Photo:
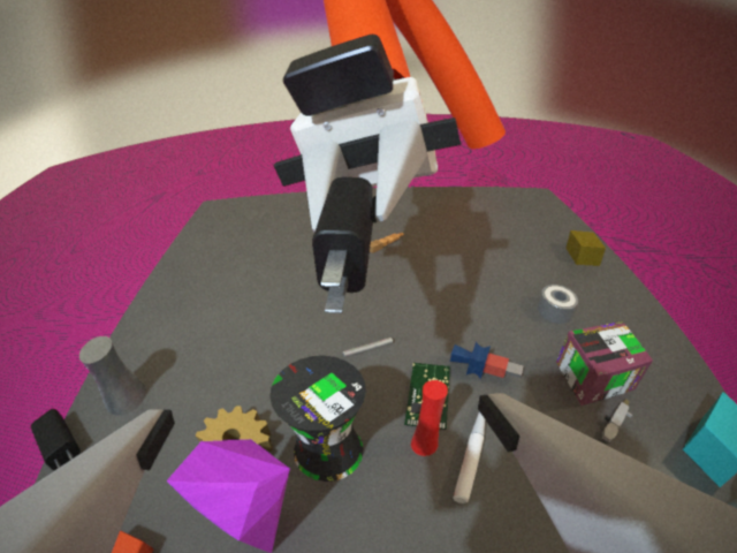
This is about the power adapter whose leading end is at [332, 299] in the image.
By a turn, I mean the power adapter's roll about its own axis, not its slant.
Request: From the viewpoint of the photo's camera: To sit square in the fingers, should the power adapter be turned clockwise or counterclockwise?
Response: Counterclockwise
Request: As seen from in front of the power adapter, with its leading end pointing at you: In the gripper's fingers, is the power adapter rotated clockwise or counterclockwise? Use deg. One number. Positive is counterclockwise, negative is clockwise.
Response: -15
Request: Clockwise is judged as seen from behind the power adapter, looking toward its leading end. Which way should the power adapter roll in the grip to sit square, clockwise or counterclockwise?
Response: Clockwise
